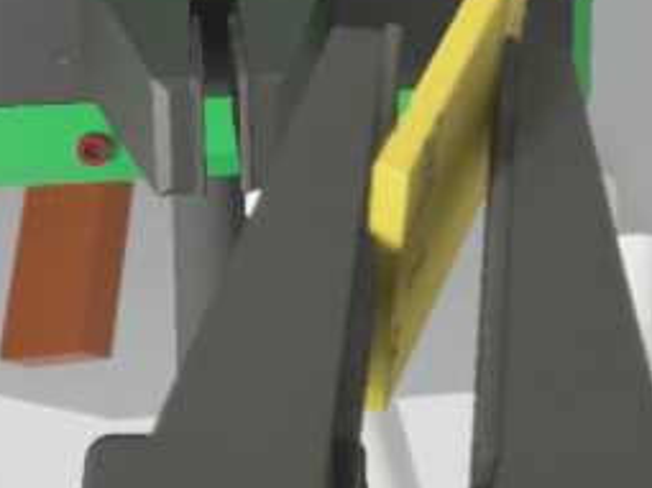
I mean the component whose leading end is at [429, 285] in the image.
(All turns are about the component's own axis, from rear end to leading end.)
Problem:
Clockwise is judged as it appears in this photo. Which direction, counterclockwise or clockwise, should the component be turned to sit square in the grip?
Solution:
counterclockwise

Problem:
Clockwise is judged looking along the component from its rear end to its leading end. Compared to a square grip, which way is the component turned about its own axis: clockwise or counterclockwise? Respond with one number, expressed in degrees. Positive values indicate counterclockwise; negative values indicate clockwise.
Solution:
-18

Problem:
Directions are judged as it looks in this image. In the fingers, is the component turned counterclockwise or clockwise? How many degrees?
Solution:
clockwise, 18°

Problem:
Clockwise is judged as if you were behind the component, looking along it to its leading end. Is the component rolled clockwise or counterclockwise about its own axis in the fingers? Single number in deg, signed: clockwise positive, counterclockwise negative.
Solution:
18
